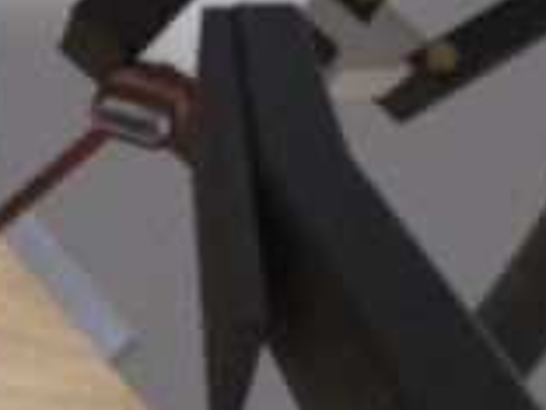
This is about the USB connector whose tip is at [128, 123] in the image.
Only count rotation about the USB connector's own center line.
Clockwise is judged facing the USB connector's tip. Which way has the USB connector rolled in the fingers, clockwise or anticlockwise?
anticlockwise

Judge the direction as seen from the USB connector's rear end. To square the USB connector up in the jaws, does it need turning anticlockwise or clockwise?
anticlockwise

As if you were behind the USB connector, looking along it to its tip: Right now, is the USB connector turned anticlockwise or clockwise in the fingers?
clockwise
